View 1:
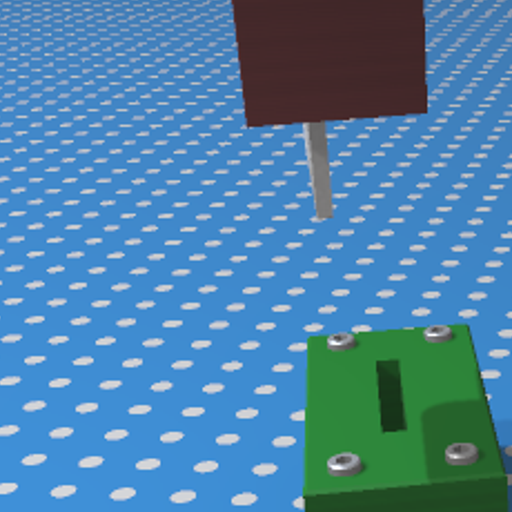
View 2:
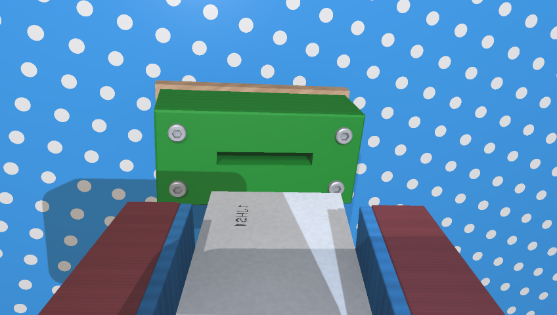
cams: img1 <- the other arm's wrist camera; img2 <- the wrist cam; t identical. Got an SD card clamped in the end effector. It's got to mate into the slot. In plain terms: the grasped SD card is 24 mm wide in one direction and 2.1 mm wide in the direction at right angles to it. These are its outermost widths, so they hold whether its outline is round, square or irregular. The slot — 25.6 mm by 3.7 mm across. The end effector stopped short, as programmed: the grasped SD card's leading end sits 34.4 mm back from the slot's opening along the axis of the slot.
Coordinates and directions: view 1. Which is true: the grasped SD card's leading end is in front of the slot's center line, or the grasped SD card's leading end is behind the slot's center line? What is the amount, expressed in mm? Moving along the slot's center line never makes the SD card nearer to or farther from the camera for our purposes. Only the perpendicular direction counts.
3 mm in front

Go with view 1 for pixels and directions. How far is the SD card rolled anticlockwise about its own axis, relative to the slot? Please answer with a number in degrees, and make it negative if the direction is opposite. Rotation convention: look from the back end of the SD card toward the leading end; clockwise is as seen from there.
+4

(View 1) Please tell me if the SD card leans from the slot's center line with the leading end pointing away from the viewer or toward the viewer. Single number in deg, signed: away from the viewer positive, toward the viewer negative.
+9

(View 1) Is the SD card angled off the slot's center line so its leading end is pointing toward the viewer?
No

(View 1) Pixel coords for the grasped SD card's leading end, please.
(318, 180)

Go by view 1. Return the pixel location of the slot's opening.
(390, 393)

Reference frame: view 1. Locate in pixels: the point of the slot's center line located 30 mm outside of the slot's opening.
(375, 201)

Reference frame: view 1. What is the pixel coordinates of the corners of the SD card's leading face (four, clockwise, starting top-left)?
(305, 145), (319, 144), (333, 218), (317, 219)

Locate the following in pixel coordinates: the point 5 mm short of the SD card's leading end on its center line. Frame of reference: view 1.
(315, 146)

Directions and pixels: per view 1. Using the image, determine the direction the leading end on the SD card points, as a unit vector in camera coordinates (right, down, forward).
[-0.01, 0.86, 0.52]

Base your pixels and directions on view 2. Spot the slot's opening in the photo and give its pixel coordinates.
(265, 158)

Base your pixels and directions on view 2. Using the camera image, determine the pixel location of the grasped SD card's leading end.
(276, 196)

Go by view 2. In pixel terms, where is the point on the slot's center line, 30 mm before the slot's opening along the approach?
(284, 218)

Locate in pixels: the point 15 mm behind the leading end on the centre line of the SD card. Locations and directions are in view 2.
(275, 242)

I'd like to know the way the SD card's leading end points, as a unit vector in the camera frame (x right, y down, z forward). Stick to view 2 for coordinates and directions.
[0.00, -0.41, 0.91]

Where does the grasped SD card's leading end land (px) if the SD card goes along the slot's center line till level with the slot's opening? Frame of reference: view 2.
(255, 131)

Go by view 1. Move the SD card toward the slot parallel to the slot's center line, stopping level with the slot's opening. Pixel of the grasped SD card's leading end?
(339, 406)
